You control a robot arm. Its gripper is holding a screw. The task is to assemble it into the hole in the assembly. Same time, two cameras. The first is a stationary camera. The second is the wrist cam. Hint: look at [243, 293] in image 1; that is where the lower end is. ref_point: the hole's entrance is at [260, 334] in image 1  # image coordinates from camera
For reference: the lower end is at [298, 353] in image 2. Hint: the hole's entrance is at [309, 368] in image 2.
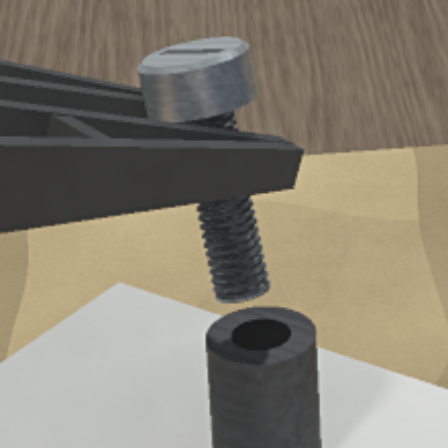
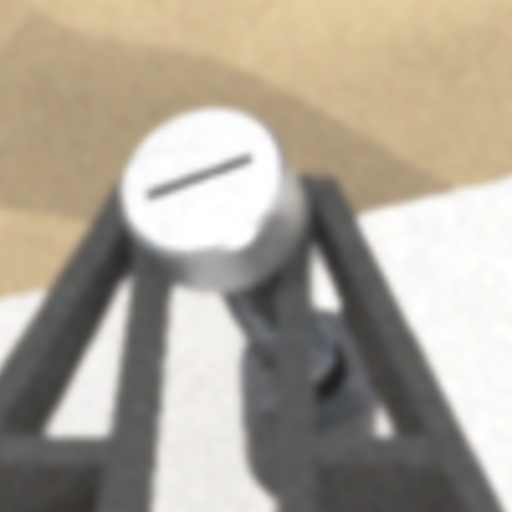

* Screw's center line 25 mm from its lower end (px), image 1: [193, 58]
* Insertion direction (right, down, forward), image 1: [0.03, 0.93, 0.35]
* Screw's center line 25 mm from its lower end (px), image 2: [203, 183]
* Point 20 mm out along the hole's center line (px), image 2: [310, 238]
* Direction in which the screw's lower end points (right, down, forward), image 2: [0.25, 0.54, 0.81]
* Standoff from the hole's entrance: 5 mm
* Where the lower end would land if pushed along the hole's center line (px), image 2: [298, 382]
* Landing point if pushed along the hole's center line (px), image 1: [245, 335]
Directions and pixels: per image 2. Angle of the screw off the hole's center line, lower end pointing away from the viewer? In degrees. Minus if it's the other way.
0
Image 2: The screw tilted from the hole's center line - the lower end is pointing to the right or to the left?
Right
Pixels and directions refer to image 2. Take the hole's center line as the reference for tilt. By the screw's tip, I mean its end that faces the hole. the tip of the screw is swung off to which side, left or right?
right
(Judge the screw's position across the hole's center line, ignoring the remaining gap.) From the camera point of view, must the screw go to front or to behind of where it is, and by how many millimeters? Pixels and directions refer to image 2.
To behind, 1 mm
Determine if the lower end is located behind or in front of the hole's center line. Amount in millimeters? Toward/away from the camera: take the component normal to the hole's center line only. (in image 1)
0 mm
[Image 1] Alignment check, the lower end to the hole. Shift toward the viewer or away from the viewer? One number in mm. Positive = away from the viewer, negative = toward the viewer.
0
